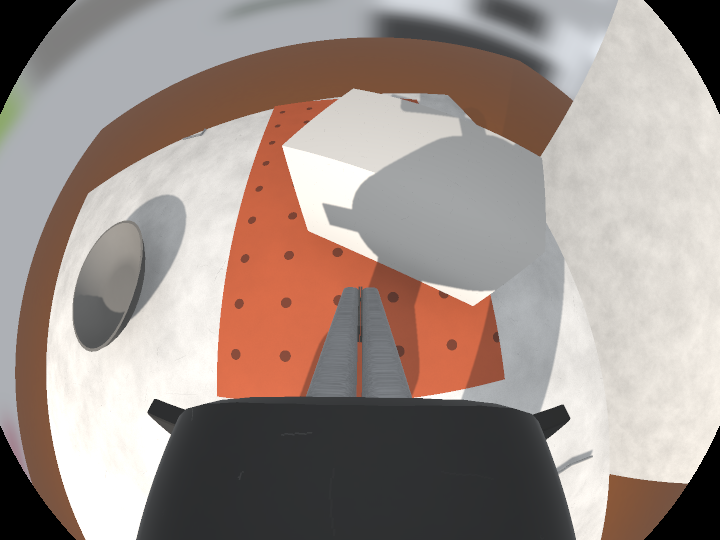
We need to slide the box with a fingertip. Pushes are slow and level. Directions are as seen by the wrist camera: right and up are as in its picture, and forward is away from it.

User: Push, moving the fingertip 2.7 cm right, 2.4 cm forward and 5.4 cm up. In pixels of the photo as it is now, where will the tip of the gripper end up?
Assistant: (407, 194)

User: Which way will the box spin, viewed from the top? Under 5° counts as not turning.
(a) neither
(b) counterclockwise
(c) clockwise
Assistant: a
